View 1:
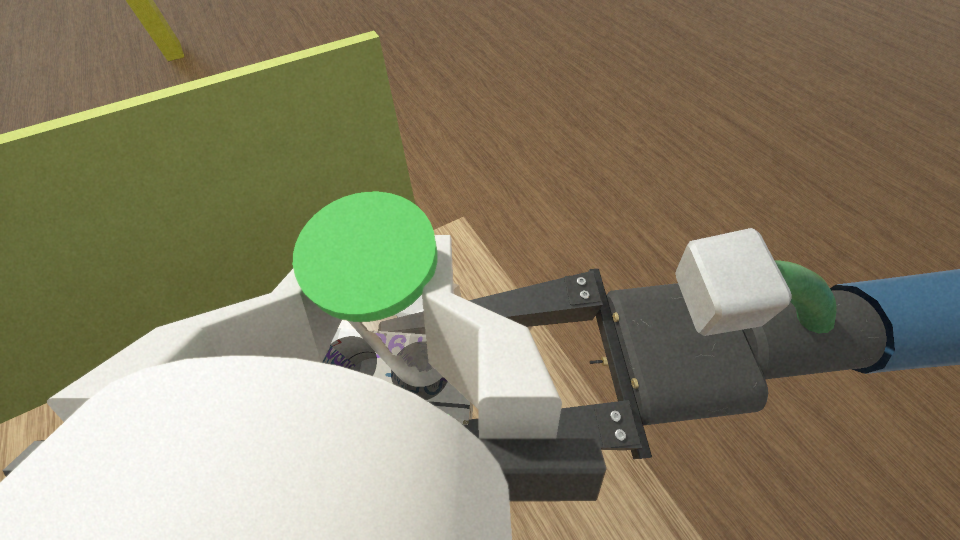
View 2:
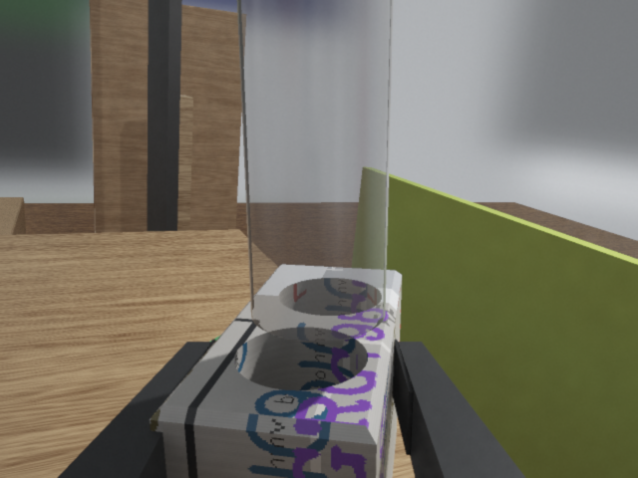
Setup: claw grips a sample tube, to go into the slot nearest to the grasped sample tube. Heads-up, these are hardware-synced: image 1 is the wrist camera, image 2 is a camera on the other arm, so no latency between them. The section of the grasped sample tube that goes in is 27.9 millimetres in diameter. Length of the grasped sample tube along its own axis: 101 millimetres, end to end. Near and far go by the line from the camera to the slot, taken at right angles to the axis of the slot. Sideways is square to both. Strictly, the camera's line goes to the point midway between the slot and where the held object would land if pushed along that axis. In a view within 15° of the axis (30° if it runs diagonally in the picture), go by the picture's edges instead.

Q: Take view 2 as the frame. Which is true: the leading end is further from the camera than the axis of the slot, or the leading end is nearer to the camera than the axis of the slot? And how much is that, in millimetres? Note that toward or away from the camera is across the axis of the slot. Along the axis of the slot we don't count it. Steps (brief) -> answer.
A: View 2: leading end at (318, 315), slot at (301, 355)
View 1: leading end at (422, 356), slot at (420, 370)
Let g be the gap along the axis, d the offset away from view 2's camera, and s the offset to the right in view 2
s ≈ 3.7 mm
In view 2 it looks 8.0 mm out along the axis: 0.89 g + 0.46 d - 0.01 s = 8.0
In view 1 it looks 3.8 mm across the axis (right is positive): -0.89 d + 0.45 s = 3.8
Solving: g = 10.3 mm, d = -2.4 mm
Final answer: 2.4 mm nearer

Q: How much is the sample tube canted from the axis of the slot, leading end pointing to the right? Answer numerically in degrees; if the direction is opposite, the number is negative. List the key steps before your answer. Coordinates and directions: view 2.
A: Leading end at (318, 315)
50 mm back along its center line: (316, 65)
If it were straight, that would be at (316, 65)
The difference has a component of 0.0 px to the right
At about 5.4 px/mm, that's 0.0 / 5.4 = 0.0 mm
Its back end leans asin(0.0 / 50) = 0° that way
Final answer: 0
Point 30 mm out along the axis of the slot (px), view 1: (410, 354)
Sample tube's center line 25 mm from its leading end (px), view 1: (414, 341)
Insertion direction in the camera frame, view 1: [0.00, 0.46, 0.89]
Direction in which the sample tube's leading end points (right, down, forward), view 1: [0.00, 0.46, 0.89]
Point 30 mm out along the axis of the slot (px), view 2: (298, 221)
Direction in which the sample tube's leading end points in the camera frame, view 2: [0.01, 0.96, 0.27]
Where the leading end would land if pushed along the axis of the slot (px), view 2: (318, 359)
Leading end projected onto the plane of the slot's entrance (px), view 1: (424, 362)

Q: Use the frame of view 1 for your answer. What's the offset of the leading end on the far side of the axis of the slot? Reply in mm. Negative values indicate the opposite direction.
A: 2.4

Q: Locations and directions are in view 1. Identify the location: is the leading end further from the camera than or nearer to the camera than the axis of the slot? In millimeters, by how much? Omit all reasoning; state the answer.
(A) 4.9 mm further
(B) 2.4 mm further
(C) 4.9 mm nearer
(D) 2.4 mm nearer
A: B
